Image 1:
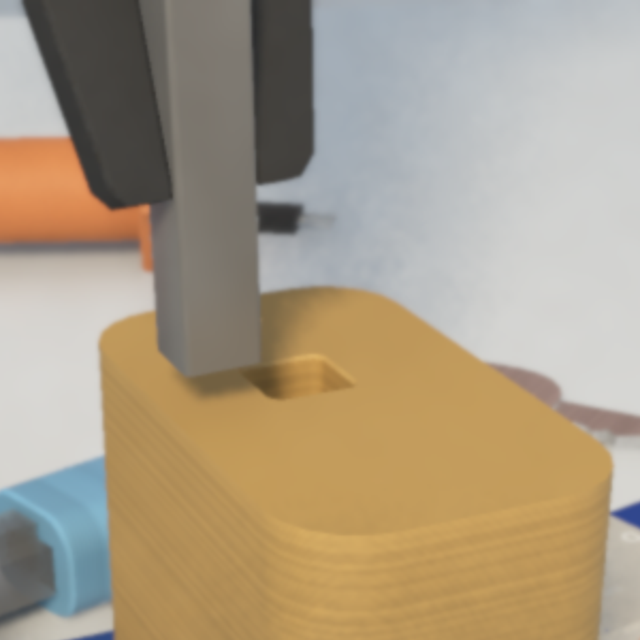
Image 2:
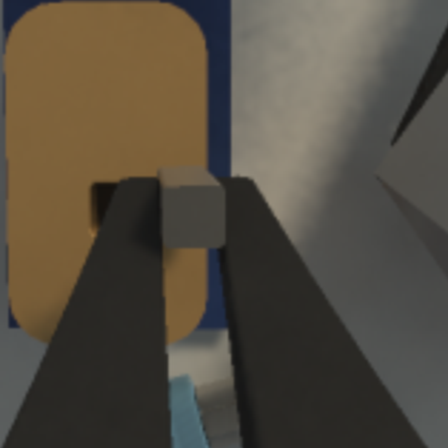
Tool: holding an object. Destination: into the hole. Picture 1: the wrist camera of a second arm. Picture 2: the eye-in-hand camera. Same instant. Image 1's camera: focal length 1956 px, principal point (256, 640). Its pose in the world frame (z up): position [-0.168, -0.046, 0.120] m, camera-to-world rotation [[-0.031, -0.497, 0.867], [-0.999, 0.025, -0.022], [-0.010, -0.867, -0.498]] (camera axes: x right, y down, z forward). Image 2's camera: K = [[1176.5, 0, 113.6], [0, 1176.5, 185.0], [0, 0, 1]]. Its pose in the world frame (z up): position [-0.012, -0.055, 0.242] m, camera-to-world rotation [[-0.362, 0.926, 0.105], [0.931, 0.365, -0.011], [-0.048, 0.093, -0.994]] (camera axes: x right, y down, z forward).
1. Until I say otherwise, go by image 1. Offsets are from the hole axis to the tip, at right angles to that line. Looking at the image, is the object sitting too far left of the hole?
Yes

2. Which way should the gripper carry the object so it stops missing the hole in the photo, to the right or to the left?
It should carry it to the right.

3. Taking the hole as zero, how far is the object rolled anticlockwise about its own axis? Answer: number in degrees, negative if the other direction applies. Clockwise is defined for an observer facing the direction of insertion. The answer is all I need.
0

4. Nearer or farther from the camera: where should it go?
farther

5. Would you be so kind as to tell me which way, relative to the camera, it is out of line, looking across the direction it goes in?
Toward the camera

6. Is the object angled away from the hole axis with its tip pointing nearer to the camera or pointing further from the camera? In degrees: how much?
2° further

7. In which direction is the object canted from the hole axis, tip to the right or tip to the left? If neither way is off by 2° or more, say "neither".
neither

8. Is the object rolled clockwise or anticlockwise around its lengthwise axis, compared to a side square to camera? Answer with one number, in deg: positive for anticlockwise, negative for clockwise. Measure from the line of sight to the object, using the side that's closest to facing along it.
21
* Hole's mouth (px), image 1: (297, 376)
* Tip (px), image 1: (209, 354)
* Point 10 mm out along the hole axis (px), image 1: (297, 279)
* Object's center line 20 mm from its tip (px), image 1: (199, 145)
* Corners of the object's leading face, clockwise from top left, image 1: (155, 347), (231, 332), (264, 362), (186, 377)
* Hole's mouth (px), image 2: (116, 209)
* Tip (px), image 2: (181, 190)
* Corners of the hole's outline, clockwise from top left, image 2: (89, 182), (143, 182), (143, 235), (90, 235)
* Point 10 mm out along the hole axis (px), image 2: (113, 216)
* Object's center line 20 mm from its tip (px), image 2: (186, 201)
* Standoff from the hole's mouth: 5.4 mm
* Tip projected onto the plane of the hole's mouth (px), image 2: (181, 187)
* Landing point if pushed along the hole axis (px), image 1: (210, 408)
